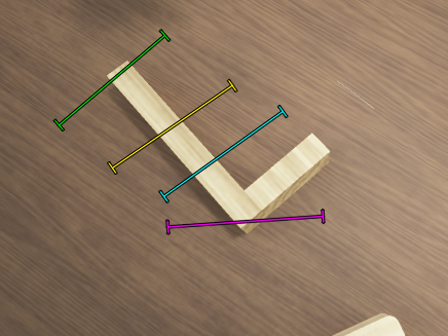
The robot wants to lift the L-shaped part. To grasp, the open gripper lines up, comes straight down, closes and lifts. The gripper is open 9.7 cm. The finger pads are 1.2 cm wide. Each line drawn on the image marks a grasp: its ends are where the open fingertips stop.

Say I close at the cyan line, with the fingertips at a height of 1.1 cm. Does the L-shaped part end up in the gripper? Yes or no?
Yes
